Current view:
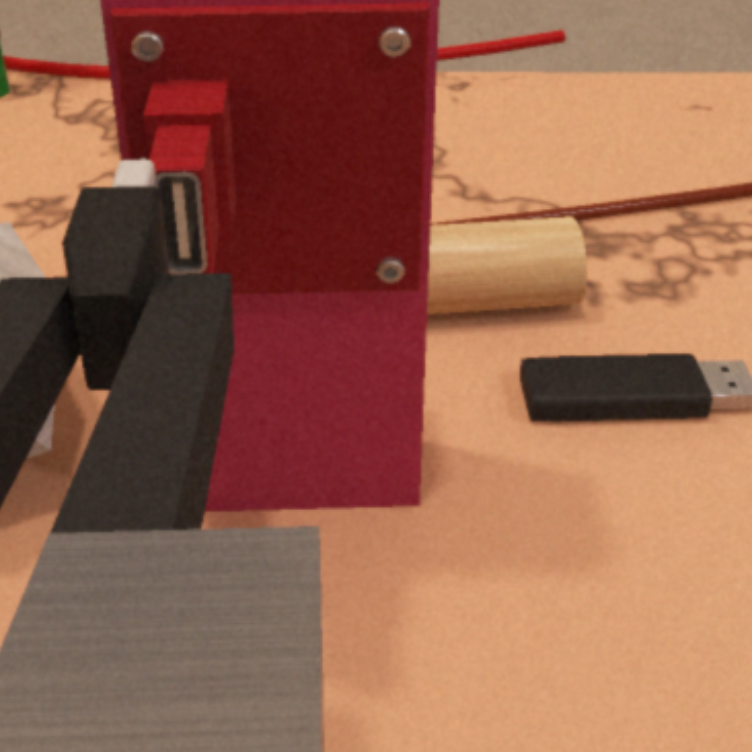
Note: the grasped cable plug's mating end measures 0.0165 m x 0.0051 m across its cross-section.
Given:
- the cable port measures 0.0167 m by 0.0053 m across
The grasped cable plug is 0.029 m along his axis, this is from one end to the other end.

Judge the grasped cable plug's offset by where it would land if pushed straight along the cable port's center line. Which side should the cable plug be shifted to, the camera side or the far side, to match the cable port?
The far side, 3 mm.

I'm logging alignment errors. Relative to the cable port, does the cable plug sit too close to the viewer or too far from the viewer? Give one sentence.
It sits too close to the viewer.

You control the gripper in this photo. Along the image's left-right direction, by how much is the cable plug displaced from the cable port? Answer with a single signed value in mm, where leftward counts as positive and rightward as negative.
+6 mm

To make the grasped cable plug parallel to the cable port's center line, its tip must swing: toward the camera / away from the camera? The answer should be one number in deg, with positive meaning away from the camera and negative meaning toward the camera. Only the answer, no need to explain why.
0.0

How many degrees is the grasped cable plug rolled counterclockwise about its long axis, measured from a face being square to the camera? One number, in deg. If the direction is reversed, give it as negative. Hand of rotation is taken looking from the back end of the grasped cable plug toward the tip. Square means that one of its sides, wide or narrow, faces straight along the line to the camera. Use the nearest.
17.3

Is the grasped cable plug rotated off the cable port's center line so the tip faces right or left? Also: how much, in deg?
0.0 deg

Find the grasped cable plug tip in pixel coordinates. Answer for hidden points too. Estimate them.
(141, 208)

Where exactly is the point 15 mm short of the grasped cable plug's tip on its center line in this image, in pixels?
(125, 271)

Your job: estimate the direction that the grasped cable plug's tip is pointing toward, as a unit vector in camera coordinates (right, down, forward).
[-0.03, -0.49, 0.87]

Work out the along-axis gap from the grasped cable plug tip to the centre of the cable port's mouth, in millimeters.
3

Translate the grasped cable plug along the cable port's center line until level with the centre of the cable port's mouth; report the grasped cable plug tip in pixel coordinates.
(144, 197)

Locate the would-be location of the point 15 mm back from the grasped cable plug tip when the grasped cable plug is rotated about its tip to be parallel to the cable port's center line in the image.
(125, 271)
